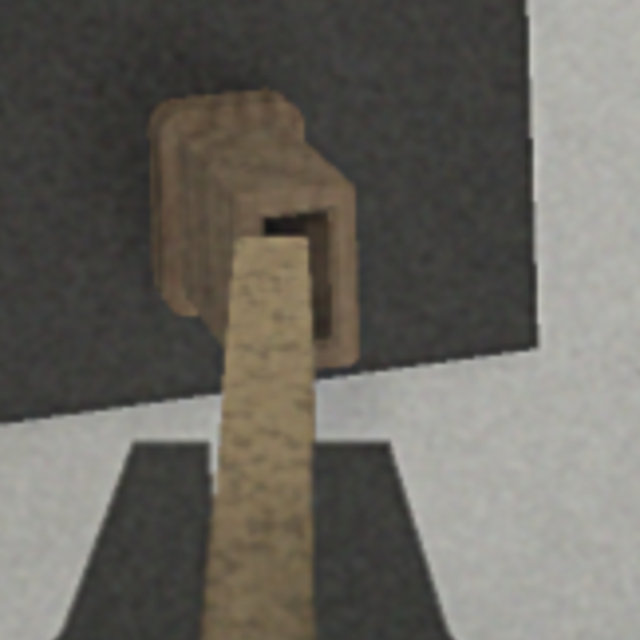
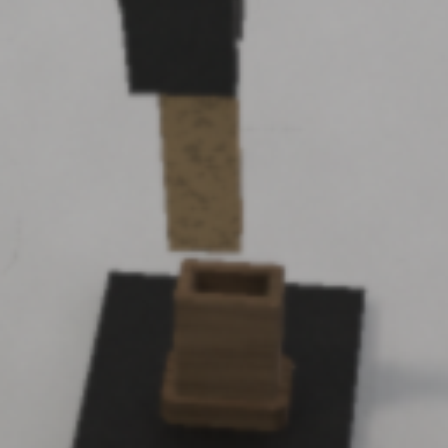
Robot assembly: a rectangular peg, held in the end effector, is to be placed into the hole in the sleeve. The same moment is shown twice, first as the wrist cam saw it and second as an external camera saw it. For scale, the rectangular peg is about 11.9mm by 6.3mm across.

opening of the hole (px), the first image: [299, 281]
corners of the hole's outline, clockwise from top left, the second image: [195, 266], [268, 271], [265, 294], [191, 289]

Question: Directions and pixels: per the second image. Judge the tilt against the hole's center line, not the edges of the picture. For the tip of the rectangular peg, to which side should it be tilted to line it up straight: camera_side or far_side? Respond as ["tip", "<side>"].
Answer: ["tip", "camera_side"]

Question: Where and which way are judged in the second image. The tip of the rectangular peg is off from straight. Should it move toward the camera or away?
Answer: toward
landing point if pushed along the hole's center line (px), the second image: [204, 302]
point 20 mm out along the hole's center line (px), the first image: [377, 369]

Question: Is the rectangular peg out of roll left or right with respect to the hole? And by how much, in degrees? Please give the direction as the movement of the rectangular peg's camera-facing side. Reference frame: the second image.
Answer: 1° right

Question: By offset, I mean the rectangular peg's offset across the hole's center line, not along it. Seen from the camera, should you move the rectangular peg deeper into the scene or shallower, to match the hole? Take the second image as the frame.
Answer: Deeper

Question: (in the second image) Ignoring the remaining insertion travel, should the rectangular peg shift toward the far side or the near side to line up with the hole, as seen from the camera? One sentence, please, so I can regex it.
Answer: It should shift toward the far side.
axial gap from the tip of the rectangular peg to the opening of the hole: 13.3 mm
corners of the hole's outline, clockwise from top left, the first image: [264, 220], [331, 213], [335, 341], [268, 350]
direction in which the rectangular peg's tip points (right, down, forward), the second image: [0.03, 0.58, 0.81]
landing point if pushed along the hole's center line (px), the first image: [230, 250]
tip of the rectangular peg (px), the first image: [274, 305]
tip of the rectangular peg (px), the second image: [205, 236]
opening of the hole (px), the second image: [230, 280]

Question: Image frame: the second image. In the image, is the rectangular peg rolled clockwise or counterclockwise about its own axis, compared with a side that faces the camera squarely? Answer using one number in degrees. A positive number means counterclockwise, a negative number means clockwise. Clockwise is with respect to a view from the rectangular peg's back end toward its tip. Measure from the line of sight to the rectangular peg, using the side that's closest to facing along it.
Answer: -6
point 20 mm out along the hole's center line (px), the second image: [232, 181]

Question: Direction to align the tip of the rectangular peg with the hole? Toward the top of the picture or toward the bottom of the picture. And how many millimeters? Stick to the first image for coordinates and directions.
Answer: 3.5 mm down
